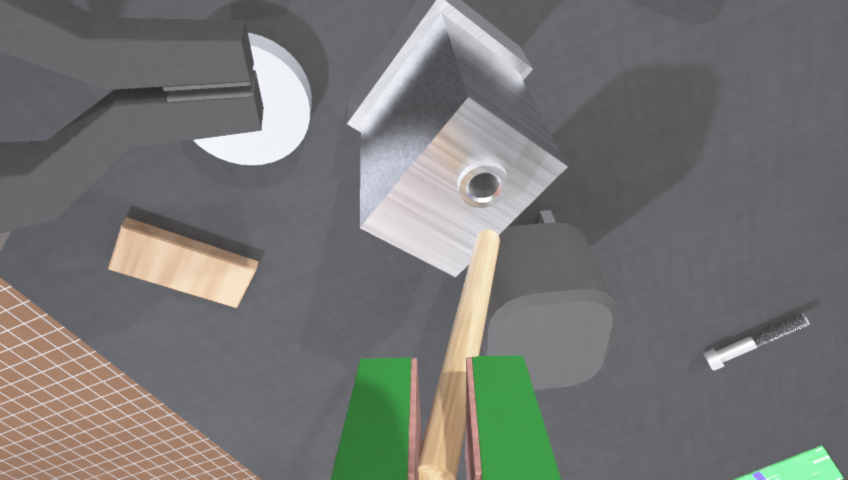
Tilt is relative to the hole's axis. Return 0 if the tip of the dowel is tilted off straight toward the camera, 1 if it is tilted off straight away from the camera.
1
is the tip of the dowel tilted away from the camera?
yes
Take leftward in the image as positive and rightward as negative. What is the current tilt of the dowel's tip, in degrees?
-13°
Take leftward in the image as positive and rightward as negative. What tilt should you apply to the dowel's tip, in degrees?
13°
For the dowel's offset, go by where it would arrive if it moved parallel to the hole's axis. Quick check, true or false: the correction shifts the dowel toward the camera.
True
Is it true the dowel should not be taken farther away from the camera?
Yes
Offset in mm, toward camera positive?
-9 mm
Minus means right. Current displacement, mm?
2 mm
